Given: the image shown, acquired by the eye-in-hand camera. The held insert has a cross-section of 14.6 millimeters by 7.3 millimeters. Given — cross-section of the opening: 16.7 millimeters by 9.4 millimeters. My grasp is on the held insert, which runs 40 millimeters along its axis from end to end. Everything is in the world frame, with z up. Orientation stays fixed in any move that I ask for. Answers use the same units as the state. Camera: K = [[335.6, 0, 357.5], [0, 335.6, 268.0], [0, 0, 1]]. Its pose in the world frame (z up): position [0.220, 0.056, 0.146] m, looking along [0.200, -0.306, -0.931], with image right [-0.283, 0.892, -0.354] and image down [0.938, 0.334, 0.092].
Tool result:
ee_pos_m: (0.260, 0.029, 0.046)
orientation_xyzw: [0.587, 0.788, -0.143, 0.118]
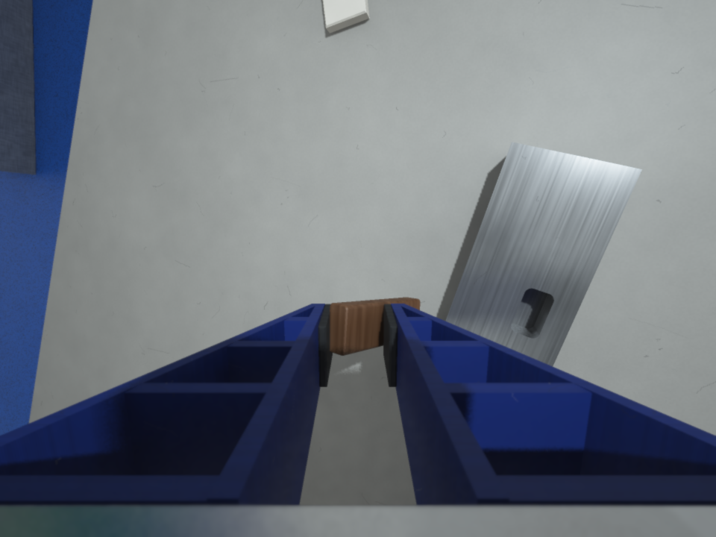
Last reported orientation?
[0.587, 0.788, -0.143, 0.118]
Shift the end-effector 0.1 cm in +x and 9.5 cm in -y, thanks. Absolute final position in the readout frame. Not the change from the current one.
(0.261, -0.066, 0.046)
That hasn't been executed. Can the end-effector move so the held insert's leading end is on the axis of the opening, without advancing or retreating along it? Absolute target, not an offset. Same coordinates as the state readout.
(0.244, 0.067, 0.046)
